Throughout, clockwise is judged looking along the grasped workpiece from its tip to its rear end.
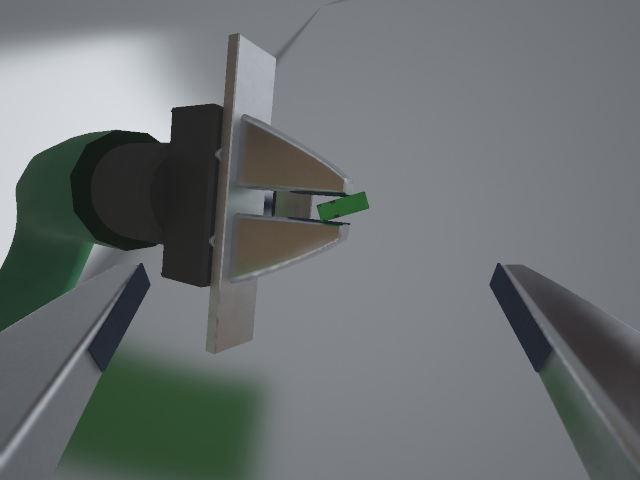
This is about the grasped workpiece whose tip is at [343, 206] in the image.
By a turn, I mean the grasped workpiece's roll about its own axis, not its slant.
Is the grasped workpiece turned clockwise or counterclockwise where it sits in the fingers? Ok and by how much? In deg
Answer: counterclockwise, 22°
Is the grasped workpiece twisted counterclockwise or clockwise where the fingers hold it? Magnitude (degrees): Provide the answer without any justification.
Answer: counterclockwise, 22°
